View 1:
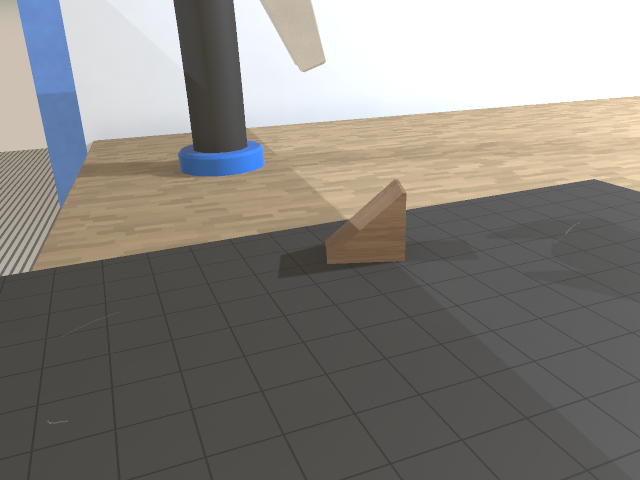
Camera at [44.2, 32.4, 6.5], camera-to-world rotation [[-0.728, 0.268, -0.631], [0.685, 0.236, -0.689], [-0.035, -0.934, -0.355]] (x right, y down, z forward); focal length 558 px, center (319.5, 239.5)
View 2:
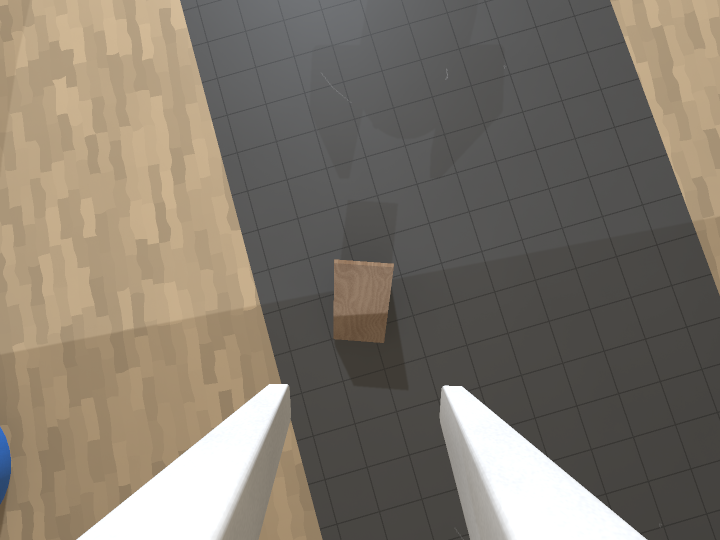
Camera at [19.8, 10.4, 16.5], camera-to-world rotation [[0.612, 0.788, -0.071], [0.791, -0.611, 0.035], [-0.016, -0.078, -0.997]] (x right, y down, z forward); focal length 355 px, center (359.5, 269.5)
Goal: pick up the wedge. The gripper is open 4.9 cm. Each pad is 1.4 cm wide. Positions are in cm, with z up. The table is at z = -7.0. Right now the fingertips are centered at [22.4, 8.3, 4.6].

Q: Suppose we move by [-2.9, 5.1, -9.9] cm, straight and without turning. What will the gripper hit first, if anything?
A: The wedge

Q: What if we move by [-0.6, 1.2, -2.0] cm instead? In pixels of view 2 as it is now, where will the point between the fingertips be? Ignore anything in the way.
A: [379, 354]

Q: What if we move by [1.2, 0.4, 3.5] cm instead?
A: [409, 480]

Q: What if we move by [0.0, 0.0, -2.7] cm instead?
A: [365, 381]

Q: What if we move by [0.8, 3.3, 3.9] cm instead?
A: [506, 389]

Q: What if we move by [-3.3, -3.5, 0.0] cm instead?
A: [219, 386]

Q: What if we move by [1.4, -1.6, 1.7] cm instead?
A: [349, 496]

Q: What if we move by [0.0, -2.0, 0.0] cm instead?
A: [317, 439]
